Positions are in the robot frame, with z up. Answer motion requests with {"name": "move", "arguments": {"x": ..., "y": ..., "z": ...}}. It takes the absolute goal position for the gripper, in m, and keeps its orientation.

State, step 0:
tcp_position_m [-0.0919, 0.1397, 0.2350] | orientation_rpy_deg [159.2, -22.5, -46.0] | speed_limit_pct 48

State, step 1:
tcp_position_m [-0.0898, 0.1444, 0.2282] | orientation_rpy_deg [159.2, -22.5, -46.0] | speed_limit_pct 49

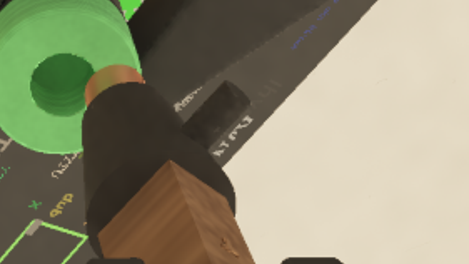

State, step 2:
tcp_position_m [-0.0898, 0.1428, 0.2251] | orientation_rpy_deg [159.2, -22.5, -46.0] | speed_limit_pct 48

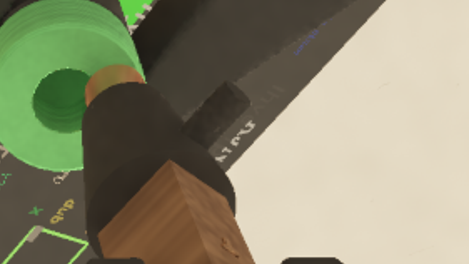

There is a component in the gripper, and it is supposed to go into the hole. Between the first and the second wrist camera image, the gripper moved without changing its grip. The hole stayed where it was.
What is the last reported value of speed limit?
48%
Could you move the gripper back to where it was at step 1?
{"name": "move", "arguments": {"x": -0.0898, "y": 0.1444, "z": 0.2282}}
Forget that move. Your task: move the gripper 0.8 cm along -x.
{"name": "move", "arguments": {"x": -0.0978, "y": 0.1428, "z": 0.2251}}
